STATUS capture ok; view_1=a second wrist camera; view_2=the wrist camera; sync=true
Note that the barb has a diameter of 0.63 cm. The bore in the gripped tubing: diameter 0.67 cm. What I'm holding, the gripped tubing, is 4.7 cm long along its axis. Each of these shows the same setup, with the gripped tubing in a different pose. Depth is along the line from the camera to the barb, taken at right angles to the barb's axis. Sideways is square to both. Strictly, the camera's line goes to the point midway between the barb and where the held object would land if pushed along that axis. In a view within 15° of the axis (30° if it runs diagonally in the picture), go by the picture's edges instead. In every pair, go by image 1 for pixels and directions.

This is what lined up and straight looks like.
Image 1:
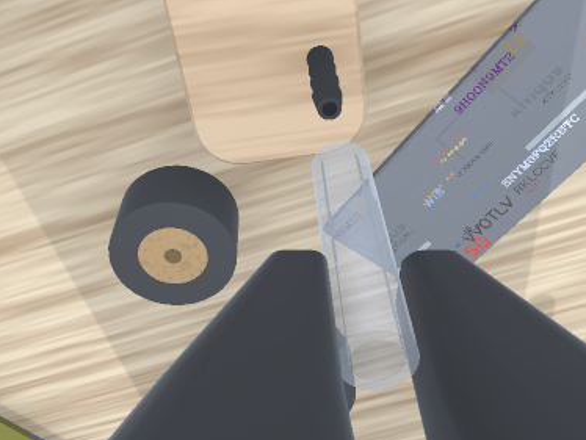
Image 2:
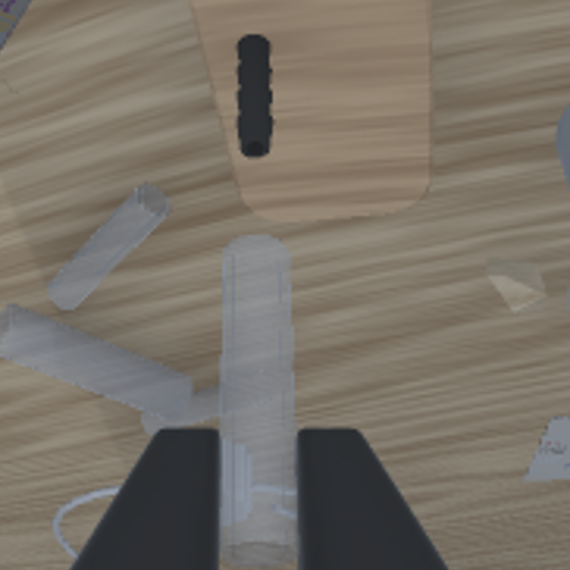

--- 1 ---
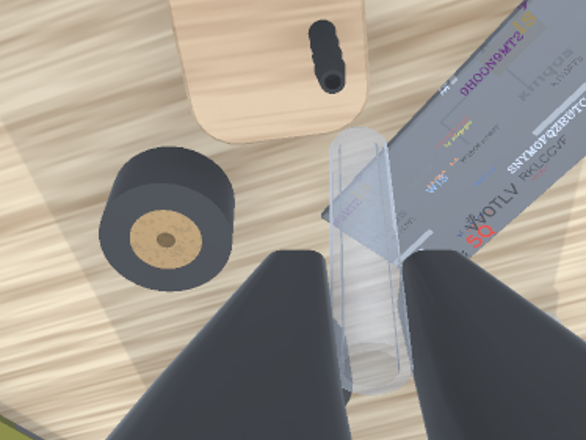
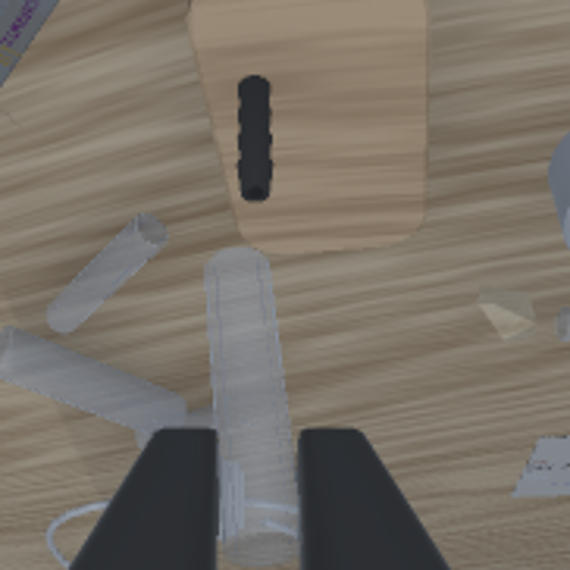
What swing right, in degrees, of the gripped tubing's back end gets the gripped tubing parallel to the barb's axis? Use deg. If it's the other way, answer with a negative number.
+6

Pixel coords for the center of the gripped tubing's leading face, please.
[358, 150]

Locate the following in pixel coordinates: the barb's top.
[332, 81]

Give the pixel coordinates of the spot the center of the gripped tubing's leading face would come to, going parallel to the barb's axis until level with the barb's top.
[346, 102]

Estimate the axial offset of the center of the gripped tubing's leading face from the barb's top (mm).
19.8

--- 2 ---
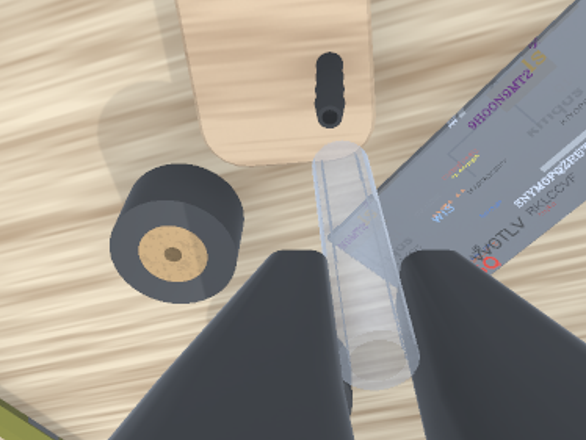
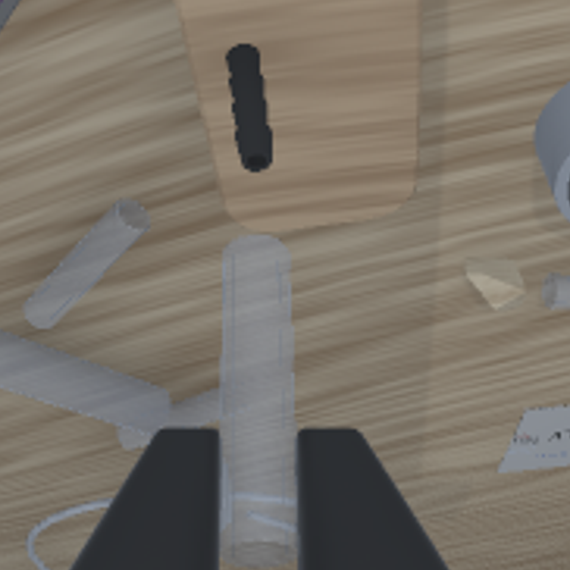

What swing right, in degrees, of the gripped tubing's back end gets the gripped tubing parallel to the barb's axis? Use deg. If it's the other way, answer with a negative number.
-5

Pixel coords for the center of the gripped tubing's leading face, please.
[340, 165]

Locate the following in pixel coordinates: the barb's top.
[329, 117]

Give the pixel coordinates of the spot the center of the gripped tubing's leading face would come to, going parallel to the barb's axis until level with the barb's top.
[338, 116]

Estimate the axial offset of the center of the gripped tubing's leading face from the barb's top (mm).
19.5

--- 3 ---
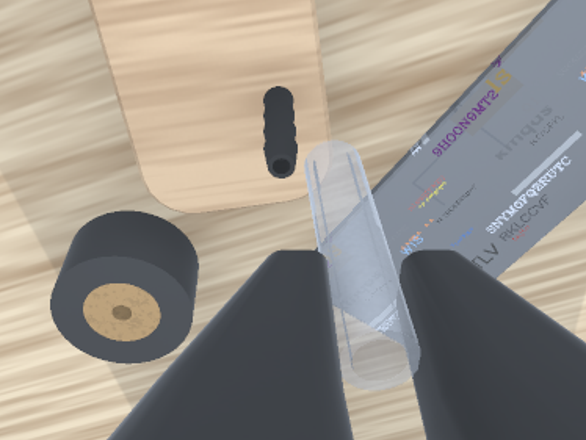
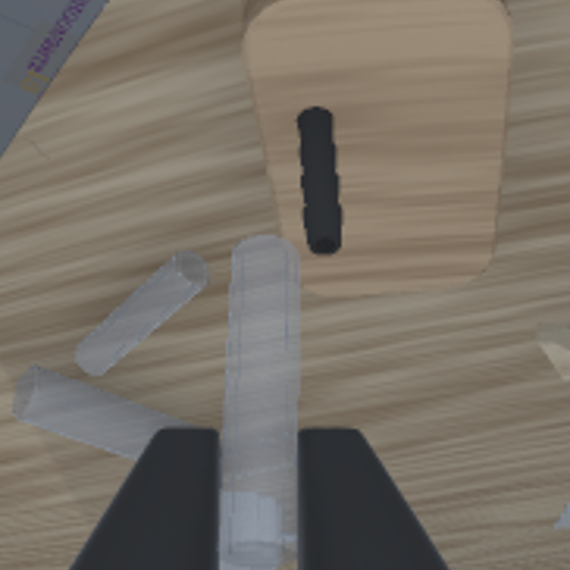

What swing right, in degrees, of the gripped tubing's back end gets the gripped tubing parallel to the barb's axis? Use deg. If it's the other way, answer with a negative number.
-2

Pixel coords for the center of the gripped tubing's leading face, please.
[332, 164]

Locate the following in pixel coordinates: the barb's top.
[281, 166]

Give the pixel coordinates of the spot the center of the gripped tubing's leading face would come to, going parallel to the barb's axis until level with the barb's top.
[331, 161]

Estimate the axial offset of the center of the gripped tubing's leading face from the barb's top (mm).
1.1

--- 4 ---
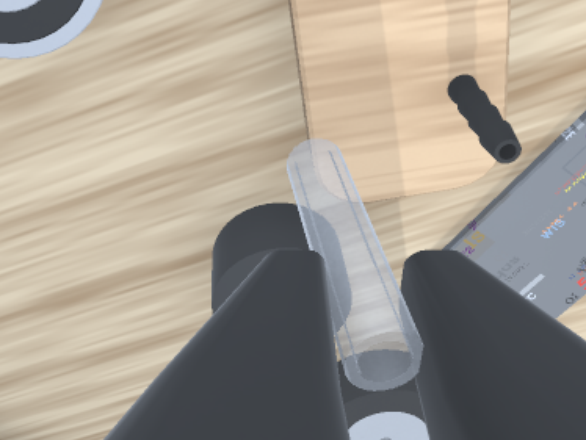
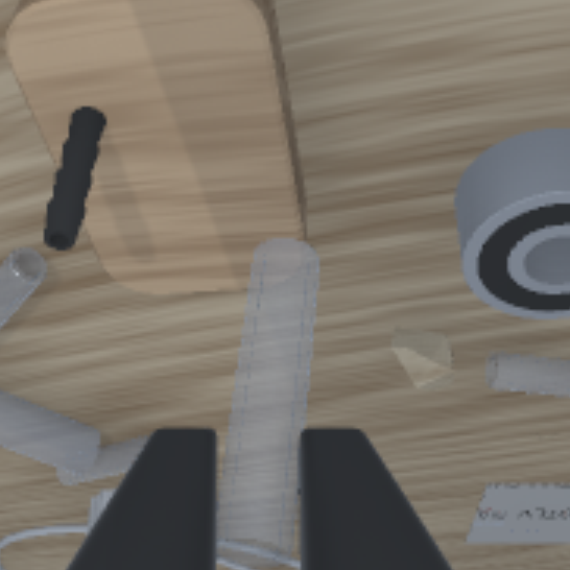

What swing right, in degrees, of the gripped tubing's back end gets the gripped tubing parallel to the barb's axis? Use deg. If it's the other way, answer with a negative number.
-3

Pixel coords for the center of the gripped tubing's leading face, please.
[314, 162]

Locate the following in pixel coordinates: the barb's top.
[507, 151]

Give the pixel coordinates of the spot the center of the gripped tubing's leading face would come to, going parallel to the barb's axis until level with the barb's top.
[312, 156]

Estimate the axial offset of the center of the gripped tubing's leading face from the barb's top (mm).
2.3

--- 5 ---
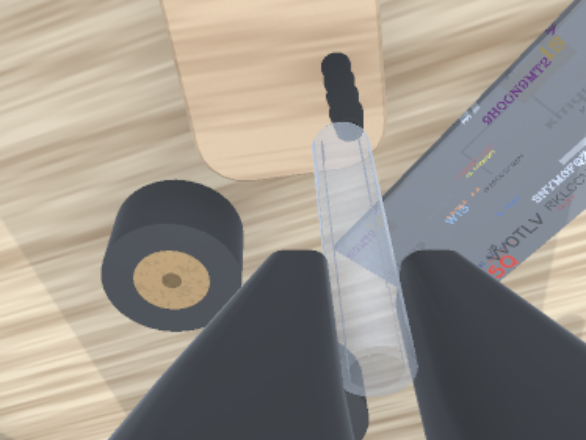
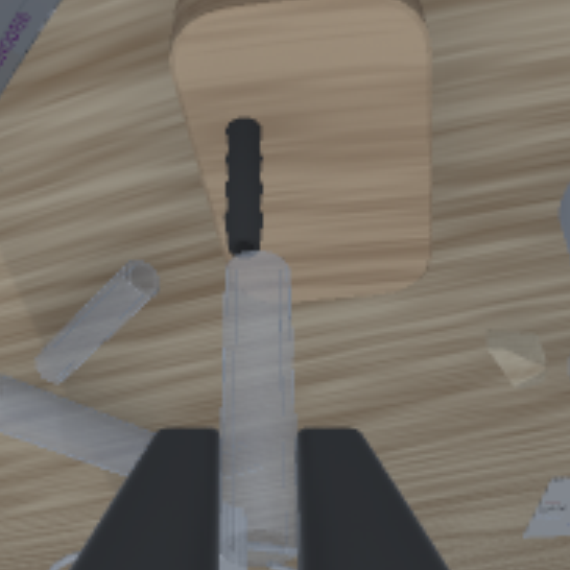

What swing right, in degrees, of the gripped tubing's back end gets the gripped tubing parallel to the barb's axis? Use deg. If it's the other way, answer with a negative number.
+1

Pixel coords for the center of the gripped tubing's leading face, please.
[340, 145]

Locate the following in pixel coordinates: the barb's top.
[349, 129]

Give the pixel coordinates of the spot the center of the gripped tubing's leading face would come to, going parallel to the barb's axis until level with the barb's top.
[337, 130]

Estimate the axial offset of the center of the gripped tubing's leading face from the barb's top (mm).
5.2
